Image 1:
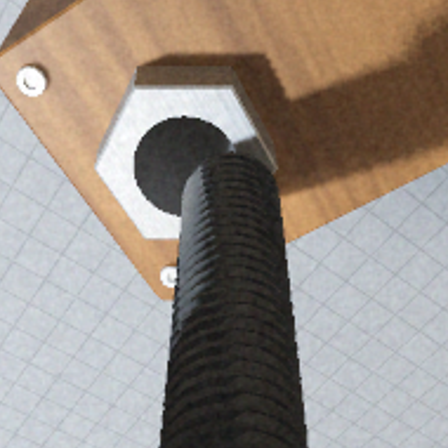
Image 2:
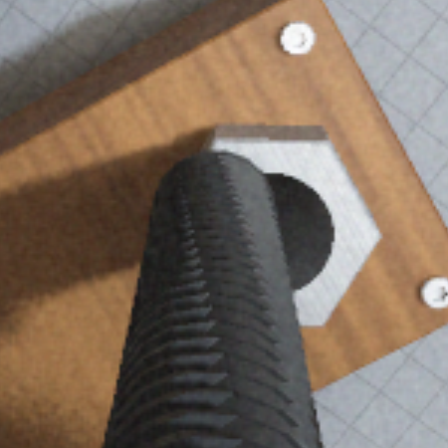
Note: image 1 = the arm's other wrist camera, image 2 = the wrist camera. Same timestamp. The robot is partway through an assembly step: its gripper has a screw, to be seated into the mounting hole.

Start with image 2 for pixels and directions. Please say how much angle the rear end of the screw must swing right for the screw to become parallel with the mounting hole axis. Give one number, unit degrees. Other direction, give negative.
-1
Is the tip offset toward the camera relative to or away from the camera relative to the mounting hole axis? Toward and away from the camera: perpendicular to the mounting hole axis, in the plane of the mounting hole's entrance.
Toward
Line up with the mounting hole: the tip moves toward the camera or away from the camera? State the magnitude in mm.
Away, 4.3 mm
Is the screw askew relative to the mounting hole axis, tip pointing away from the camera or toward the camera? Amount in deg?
Toward, 1°
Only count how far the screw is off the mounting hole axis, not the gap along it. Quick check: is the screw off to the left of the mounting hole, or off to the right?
It's off to the left.
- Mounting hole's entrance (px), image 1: (186,169)
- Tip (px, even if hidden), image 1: (231,196)
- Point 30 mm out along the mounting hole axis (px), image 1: (181,269)
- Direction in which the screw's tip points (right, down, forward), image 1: [-0.01, -0.67, 0.74]
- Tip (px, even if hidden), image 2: (214,207)
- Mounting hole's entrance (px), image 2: (269,235)
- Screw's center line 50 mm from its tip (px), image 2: (212,404)
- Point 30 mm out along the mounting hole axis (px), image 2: (280,332)
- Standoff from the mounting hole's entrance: 1.3 mm
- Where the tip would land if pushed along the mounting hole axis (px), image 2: (214,204)
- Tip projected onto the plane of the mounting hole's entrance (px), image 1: (231,192)
